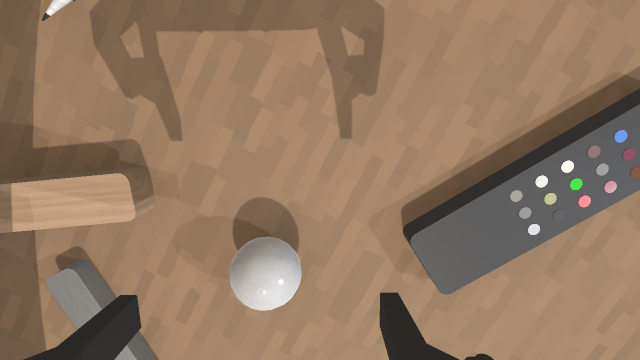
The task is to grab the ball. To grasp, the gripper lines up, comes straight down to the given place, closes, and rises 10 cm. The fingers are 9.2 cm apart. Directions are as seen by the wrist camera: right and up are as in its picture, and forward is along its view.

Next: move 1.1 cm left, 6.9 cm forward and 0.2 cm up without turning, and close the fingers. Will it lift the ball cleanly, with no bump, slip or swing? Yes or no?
Yes
